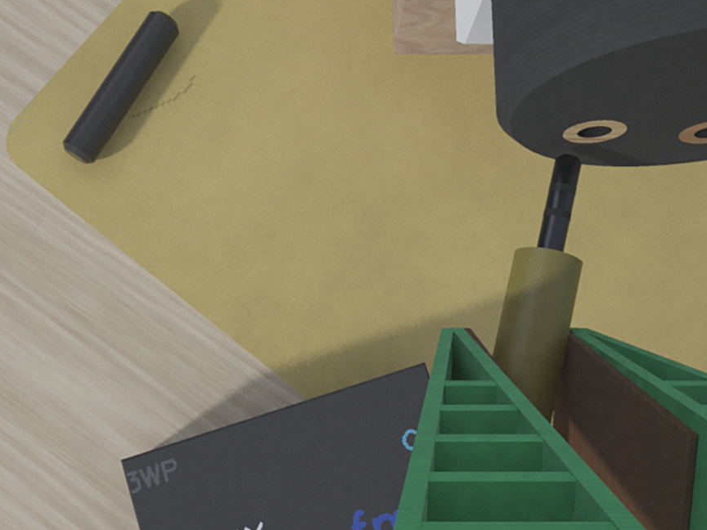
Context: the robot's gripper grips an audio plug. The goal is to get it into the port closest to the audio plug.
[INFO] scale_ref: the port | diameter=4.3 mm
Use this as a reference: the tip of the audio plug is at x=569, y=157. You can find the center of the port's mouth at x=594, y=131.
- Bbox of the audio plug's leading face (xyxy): [559, 154, 578, 161]
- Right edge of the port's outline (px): x=612, y=129
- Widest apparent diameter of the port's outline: 36 px
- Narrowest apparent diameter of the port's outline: 12 px
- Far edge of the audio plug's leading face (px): x=569, y=161
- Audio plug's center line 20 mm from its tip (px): x=539, y=301
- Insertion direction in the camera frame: [0.00, -0.98, 0.18]
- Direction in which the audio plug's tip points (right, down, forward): [0.24, -0.96, 0.16]
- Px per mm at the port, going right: 8.3
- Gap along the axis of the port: 1.9 mm
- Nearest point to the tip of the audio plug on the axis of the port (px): x=595, y=146
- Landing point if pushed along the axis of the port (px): x=568, y=144
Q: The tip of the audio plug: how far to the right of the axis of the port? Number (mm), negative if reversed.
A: -3.3
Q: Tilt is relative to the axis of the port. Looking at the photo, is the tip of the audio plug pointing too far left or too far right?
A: It's pointing too far right.
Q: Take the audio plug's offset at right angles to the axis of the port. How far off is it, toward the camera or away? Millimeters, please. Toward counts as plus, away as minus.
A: -3.6 mm
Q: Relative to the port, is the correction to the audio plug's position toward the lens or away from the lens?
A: Toward the lens
